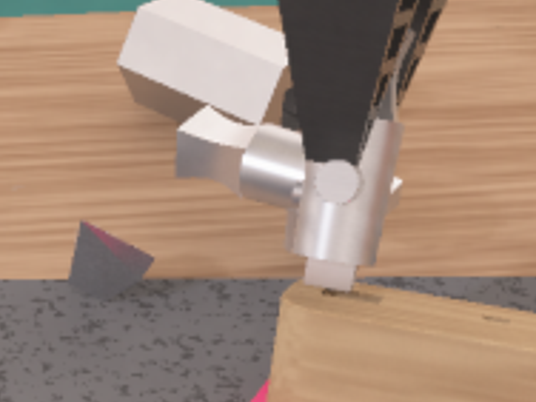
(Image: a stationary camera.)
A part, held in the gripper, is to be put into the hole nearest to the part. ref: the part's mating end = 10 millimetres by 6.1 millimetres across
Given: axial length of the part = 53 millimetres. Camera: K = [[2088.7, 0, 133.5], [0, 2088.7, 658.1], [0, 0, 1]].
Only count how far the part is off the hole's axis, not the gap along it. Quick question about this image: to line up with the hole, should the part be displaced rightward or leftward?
It should be displaced rightward.
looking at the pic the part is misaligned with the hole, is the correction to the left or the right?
to the right
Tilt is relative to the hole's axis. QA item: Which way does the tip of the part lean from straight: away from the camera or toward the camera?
The tip leans 9° toward the camera.
